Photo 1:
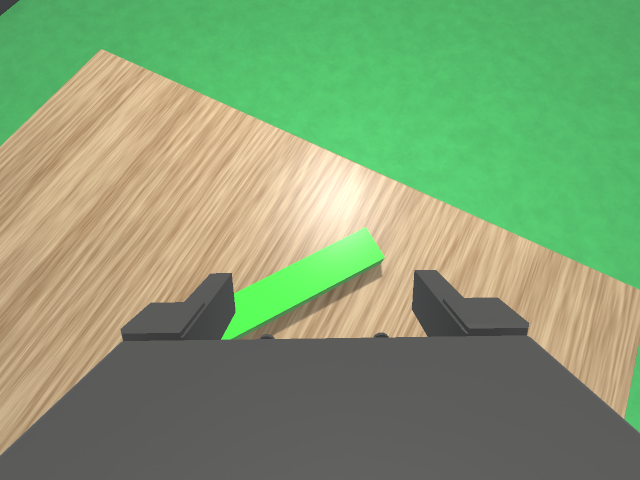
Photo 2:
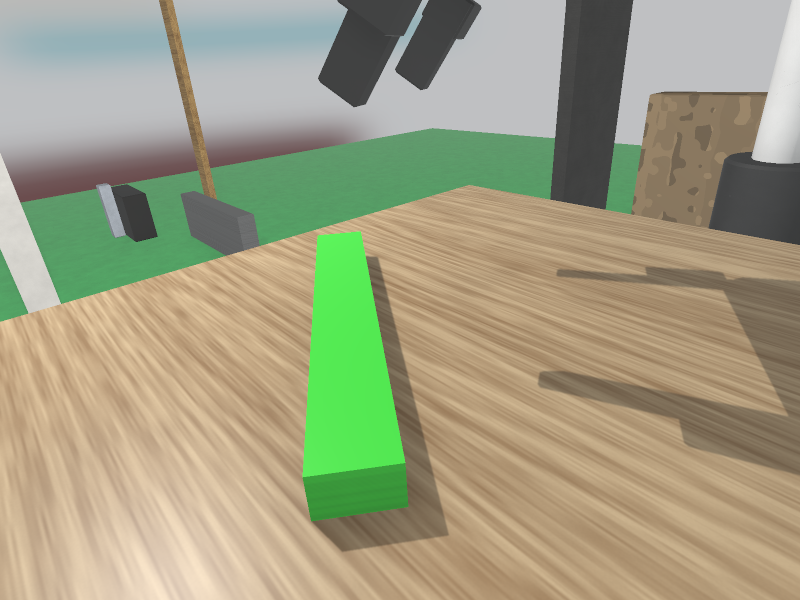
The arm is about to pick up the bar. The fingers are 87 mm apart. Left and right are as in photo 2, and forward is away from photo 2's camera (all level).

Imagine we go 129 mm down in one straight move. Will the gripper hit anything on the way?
Yes.
